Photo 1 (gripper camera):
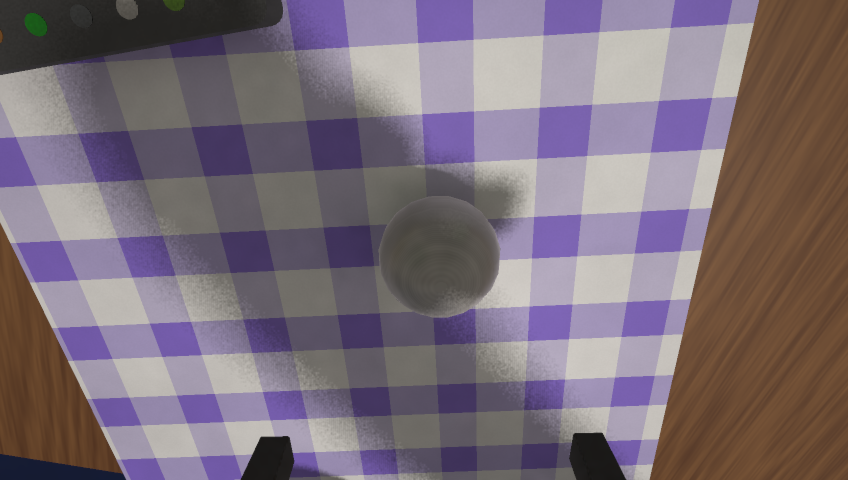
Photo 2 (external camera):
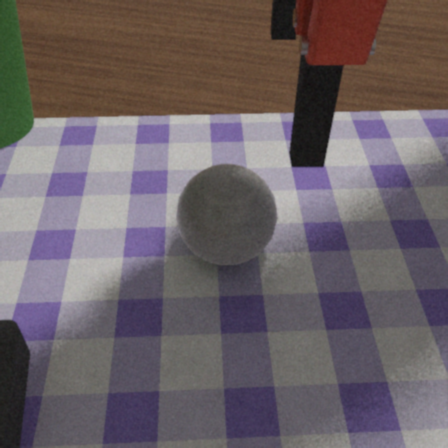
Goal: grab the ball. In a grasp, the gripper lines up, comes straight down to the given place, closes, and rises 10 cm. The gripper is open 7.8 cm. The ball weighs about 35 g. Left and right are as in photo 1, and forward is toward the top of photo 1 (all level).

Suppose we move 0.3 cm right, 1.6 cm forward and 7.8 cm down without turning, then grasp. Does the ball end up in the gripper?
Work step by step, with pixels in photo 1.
Open fingertips: (343, 268) and (528, 265)
Their height above the table: 1.7 cm
Way in: clear.
The fingers overlap it by 3.1 cm from their tips.
Width at the pads: 4.7 cm
Once gripped, the pads press on it about 15° from head-on.
Weight: about 35 g
Center of mass: (439, 256), 0.9 cm horizontally from the middle of where it's gripped
The pads can hold that.
Answer: Yes.
